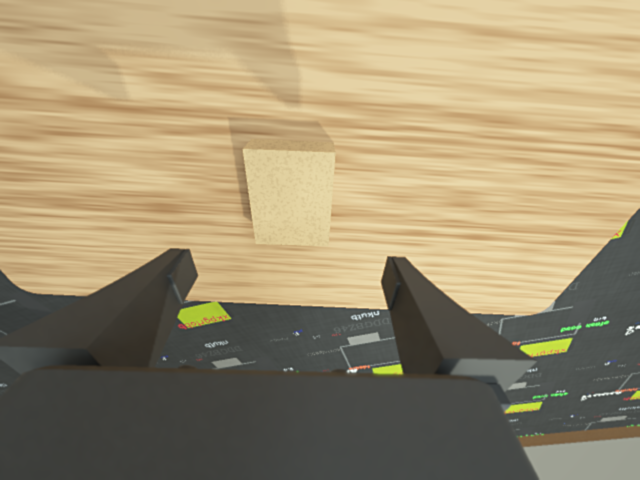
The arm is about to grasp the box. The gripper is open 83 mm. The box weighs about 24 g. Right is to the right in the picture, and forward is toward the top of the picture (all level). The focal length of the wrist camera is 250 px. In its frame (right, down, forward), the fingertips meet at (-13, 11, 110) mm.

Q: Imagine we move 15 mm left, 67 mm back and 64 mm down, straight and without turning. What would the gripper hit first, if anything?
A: Nothing

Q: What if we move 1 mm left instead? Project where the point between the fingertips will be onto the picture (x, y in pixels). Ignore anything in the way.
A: (288, 265)

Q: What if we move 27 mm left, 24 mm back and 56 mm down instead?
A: (260, 237)

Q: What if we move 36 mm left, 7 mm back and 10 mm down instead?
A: (219, 263)
